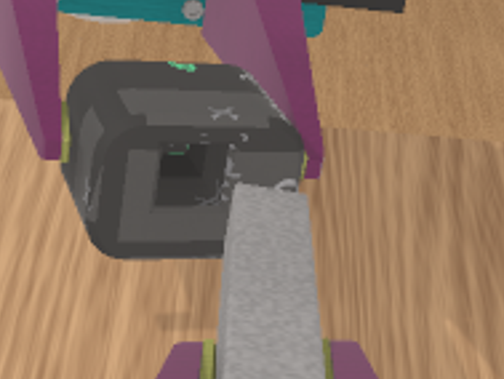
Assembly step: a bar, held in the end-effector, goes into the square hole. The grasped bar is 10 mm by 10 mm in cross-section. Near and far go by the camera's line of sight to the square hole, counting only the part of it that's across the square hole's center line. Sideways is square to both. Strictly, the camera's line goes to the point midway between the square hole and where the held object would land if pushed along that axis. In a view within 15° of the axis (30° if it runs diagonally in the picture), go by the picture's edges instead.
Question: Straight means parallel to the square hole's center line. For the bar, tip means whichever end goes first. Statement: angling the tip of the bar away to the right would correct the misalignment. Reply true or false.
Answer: false
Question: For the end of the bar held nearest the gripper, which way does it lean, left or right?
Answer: left
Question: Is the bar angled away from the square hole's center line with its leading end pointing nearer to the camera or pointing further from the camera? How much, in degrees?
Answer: 16.2 degrees further
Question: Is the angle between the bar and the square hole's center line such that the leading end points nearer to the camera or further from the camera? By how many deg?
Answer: 16.2 degrees further
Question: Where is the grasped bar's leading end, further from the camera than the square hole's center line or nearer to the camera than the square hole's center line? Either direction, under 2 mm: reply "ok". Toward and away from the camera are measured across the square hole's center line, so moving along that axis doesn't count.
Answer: ok
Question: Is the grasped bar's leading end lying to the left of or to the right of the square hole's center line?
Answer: right
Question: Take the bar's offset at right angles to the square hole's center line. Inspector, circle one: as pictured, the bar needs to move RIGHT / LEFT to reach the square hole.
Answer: Left
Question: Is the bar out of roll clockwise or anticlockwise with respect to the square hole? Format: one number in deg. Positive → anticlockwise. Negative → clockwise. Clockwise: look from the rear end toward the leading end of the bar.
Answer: -1.9
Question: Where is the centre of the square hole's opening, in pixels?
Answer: [193, 177]
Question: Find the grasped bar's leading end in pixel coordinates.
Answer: [265, 222]
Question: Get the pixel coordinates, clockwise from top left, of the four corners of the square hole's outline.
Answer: [164, 145], [231, 146], [221, 208], [155, 208]
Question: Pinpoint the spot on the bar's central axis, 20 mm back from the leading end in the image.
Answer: [266, 281]
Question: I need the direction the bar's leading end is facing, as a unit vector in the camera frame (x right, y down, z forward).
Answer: [-0.01, -0.35, 0.94]
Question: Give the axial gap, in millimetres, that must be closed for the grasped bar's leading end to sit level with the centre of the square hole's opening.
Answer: 21.1 mm
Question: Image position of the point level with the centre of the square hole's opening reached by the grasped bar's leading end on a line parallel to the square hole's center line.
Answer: [221, 157]
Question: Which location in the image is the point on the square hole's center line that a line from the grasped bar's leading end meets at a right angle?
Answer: [234, 245]
